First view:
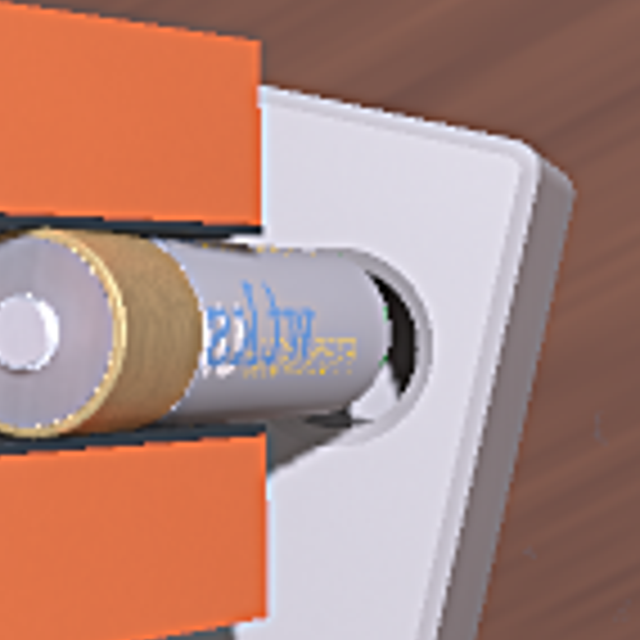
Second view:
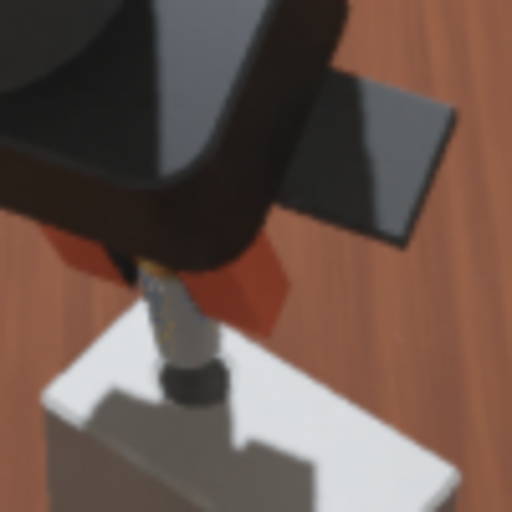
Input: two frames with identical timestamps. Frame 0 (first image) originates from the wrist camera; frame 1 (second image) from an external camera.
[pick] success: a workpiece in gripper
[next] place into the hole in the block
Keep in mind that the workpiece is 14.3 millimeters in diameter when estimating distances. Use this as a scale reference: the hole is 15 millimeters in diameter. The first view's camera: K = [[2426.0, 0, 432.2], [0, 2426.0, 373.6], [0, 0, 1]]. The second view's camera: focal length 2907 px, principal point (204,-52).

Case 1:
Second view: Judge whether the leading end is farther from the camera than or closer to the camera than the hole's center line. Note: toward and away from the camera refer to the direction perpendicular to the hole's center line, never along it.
farther
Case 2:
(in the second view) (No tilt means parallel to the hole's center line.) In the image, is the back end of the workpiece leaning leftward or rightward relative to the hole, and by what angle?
Leftward, 6°
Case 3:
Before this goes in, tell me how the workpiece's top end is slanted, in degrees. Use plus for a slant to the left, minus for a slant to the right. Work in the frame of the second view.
+6°
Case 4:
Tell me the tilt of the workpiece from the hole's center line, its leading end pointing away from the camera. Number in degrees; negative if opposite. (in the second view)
11
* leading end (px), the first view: (314,332)
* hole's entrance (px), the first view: (334,347)
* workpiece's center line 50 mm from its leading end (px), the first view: (27,332)
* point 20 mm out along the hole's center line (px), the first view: (293,350)
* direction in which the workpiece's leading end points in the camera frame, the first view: [0.34, -0.02, 0.94]
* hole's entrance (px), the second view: (194,374)
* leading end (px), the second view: (189,338)
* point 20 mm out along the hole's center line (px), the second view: (195,311)
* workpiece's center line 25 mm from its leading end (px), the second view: (176,278)
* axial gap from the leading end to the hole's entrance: 10.7 mm
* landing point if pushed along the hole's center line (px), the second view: (188,371)
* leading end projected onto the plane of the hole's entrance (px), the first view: (335,331)
